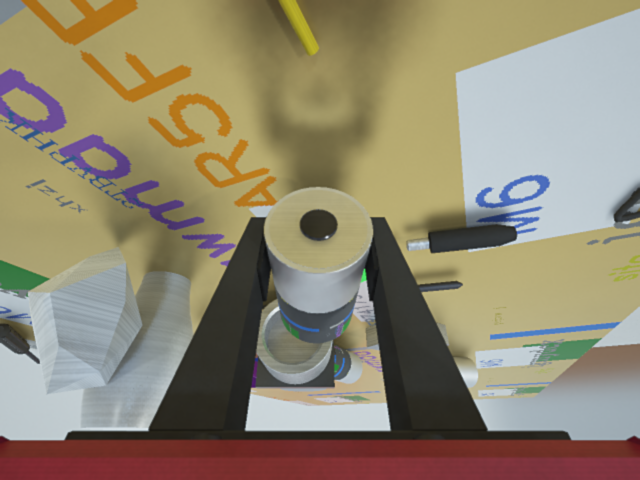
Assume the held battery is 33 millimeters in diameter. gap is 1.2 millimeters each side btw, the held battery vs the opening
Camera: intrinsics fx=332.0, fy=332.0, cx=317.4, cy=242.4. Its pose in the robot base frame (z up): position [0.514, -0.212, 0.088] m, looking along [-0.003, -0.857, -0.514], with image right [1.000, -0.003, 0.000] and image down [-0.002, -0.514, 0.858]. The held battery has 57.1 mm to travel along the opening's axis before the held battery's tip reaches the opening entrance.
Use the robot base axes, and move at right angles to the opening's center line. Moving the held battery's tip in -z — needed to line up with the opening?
yes

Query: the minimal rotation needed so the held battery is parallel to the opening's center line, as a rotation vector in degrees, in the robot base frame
[4, 0, 1]

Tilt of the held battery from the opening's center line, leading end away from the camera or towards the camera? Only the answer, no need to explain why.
towards

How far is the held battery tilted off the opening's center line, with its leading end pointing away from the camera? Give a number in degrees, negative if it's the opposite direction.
-3

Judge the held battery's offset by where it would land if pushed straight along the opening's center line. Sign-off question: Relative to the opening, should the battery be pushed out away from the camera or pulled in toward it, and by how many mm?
Out away from the camera, 7.0 mm

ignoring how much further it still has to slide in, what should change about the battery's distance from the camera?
make it farther

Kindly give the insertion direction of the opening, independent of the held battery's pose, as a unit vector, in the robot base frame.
[0.00, -1.00, 0.00]

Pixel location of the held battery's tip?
(316, 307)

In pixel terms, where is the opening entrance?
(293, 332)

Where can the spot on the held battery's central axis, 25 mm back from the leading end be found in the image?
(317, 281)

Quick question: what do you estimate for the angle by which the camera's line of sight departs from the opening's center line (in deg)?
16

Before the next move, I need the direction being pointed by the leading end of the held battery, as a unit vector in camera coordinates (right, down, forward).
[-0.02, 0.57, 0.82]

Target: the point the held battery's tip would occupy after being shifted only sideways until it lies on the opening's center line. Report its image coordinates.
(285, 297)

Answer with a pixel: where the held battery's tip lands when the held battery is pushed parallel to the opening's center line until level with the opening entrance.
(316, 340)
